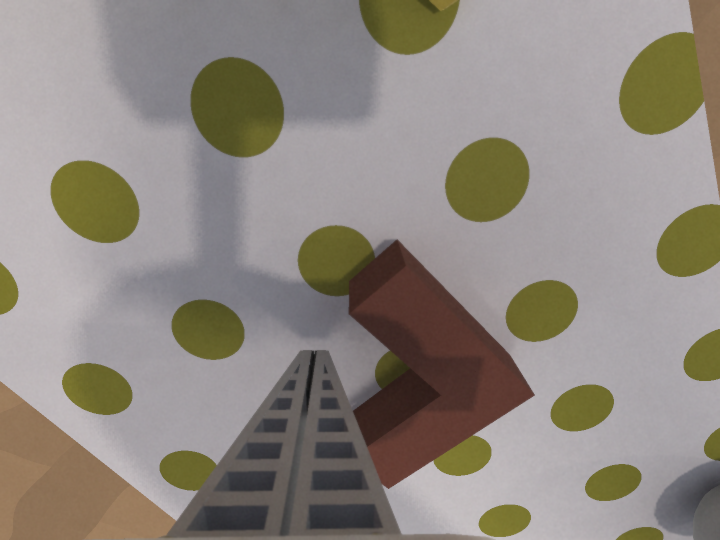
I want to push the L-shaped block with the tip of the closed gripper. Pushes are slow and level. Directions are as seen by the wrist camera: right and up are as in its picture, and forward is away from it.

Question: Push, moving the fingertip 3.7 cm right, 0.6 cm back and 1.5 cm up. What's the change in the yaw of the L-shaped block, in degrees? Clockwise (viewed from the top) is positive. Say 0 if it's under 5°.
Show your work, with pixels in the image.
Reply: The push goes from [314, 362] to [420, 322].
In the image, it goes mostly right.
The center of mass is at [426, 373]. Projected to the push's height, it's at [428, 378].
The push's line passes above the center of mass.
Pushing right, above the center of mass, turns it clockwise.
Answer: 25
